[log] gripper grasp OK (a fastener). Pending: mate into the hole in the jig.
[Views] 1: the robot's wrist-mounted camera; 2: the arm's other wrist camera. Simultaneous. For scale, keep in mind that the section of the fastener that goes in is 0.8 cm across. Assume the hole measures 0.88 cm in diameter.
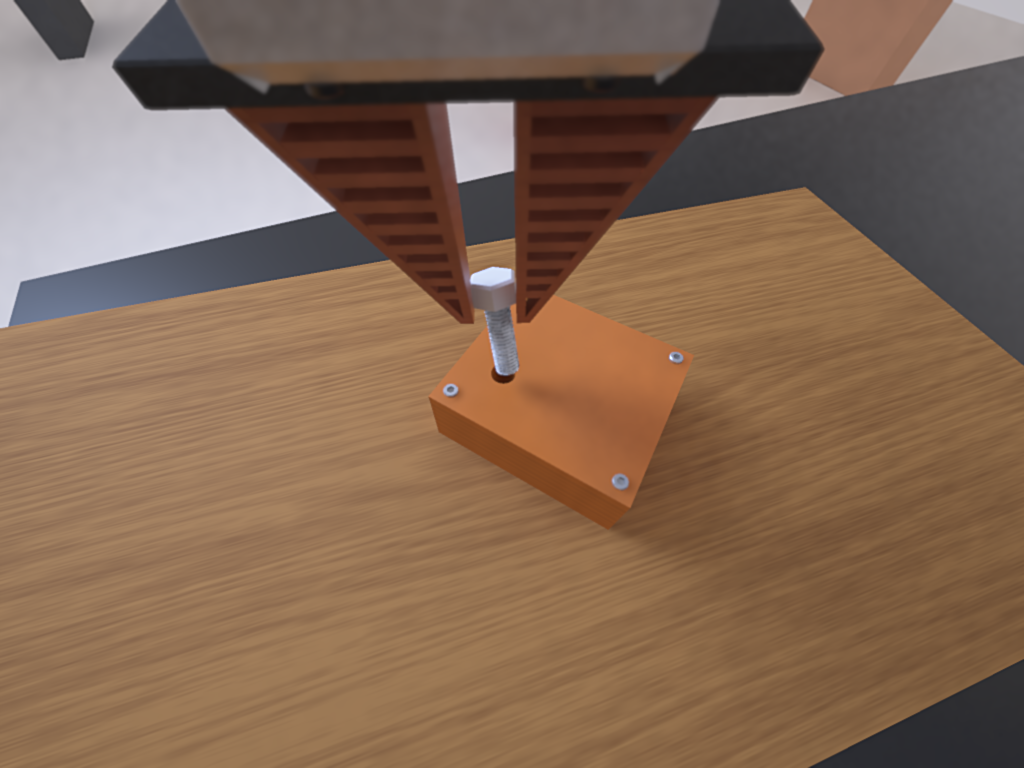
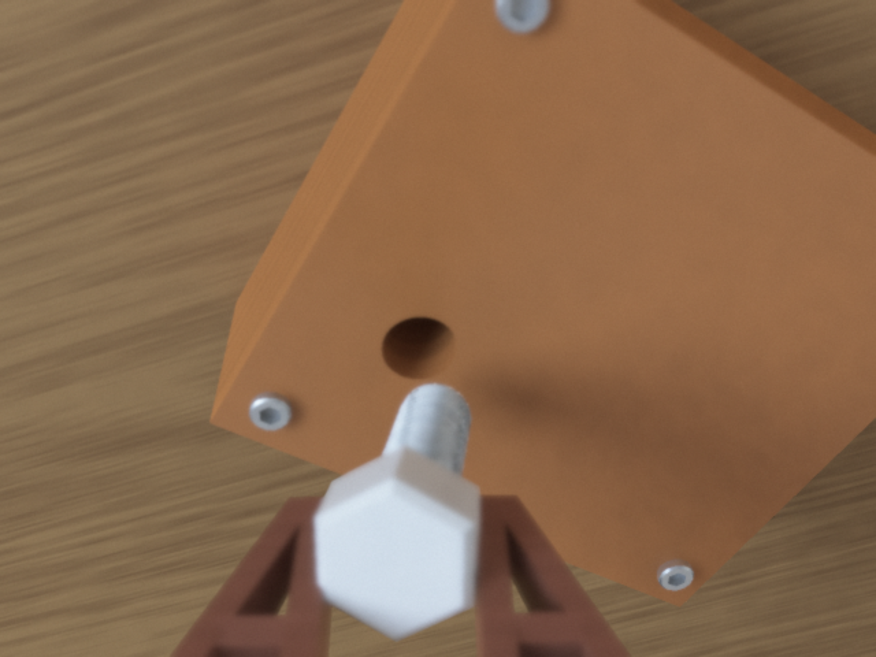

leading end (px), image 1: (507, 368)

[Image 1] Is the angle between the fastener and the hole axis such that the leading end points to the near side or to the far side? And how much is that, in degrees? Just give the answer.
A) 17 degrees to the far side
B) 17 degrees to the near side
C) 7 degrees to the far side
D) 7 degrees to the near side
B

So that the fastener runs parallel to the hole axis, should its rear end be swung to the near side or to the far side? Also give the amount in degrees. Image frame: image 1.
near side, 17 degrees
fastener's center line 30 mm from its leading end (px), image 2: (398, 549)
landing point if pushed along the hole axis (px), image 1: (507, 381)
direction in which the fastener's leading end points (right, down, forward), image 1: [0.13, 0.76, 0.63]

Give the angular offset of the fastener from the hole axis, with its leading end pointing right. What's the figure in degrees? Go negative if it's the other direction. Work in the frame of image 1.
9

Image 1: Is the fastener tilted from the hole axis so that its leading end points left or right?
right
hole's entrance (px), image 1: (503, 373)
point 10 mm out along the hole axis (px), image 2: (423, 401)
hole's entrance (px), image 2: (419, 348)
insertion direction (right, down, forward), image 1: [-0.03, 0.54, 0.84]
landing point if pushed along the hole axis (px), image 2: (431, 372)

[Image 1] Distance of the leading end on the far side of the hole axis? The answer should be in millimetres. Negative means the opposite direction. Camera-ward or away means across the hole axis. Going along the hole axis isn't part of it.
-3.5

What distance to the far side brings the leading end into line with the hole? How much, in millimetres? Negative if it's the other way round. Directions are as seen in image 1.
3.5
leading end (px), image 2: (435, 415)
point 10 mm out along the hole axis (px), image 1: (503, 356)

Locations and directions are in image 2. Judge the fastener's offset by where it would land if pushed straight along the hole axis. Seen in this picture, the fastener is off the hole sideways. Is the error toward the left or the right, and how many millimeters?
Toward the right, 1.2 mm

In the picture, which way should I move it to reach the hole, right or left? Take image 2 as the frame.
left
